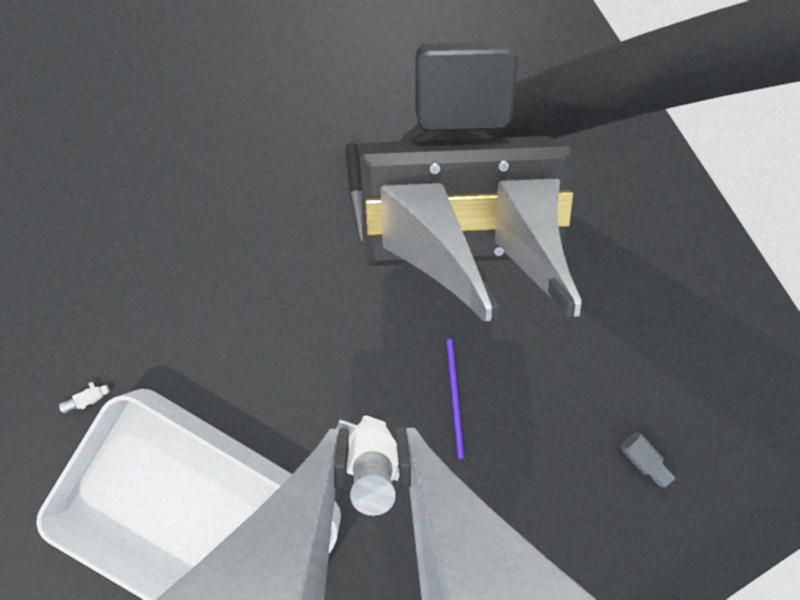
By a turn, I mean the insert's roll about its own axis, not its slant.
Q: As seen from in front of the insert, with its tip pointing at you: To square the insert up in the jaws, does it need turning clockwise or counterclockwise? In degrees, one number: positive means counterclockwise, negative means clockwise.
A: -20

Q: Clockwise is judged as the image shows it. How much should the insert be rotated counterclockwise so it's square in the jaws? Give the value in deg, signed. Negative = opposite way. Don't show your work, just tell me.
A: 20
